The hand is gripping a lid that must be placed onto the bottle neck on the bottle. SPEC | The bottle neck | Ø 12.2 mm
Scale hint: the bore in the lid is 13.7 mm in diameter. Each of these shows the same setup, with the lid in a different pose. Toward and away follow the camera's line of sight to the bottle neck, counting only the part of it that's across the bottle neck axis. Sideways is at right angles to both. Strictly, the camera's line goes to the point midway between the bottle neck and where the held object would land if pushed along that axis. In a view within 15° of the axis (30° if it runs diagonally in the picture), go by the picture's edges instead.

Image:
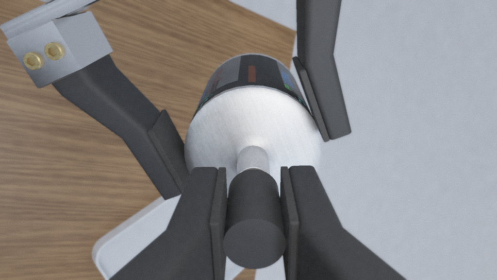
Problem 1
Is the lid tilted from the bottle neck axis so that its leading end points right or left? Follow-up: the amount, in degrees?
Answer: 0 deg
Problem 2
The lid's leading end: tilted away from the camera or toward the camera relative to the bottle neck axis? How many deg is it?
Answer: 0 deg
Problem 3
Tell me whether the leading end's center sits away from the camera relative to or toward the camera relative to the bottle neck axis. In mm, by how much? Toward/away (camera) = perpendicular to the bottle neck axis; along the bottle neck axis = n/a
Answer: 0.0 mm

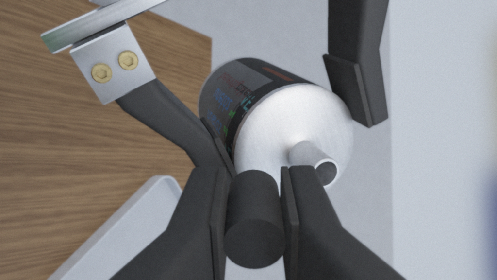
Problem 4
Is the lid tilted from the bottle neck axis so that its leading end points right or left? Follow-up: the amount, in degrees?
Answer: right, 16 deg

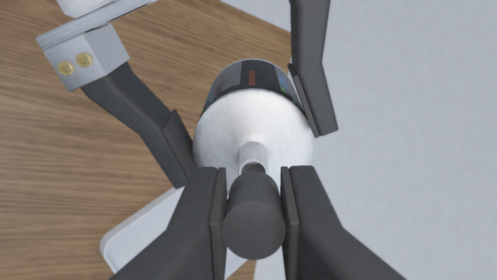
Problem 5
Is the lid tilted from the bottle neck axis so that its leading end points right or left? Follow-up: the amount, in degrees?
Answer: right, 1 deg
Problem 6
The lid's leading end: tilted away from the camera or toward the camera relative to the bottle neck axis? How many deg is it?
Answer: away, 12 deg
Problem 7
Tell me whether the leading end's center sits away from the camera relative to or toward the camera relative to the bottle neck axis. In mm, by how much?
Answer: toward, 5.3 mm

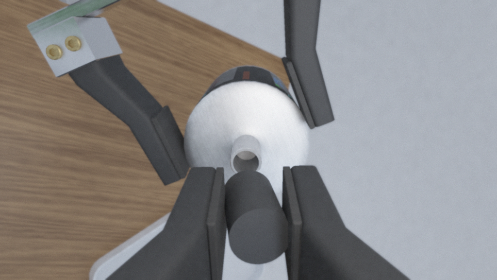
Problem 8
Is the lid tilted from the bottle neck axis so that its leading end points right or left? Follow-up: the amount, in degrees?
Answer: left, 8 deg
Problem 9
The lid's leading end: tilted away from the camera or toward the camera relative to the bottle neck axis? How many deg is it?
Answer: 0 deg
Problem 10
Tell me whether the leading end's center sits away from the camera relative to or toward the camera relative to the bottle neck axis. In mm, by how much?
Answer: away, 3.3 mm

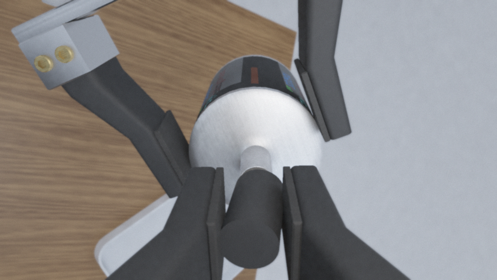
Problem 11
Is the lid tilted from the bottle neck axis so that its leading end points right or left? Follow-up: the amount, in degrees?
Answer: right, 8 deg
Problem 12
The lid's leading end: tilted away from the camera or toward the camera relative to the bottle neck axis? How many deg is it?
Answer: 0 deg
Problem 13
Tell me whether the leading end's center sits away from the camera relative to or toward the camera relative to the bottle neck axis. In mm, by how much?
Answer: toward, 1.6 mm

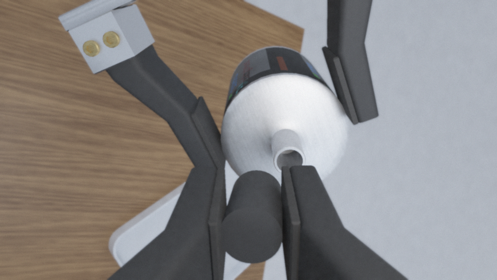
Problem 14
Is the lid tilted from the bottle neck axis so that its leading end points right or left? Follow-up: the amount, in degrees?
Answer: right, 4 deg
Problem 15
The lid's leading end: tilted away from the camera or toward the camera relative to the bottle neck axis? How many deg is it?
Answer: away, 8 deg
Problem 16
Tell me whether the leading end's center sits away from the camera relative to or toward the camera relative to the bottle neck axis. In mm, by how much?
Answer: away, 0.8 mm

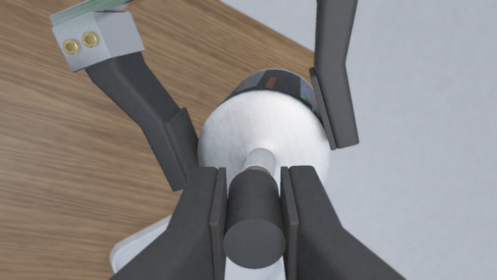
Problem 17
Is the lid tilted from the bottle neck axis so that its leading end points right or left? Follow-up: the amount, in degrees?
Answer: left, 9 deg
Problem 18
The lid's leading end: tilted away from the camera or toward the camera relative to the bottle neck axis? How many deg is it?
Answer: toward, 3 deg
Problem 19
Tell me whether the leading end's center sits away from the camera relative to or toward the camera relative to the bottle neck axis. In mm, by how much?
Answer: toward, 0.3 mm

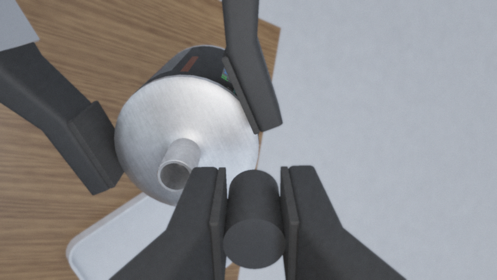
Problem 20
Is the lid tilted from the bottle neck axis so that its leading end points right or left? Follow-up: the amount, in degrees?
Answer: 0 deg
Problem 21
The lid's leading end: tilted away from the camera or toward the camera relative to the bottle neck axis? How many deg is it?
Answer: 0 deg
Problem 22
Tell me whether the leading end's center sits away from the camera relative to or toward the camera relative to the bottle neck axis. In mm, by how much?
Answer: away, 0.1 mm
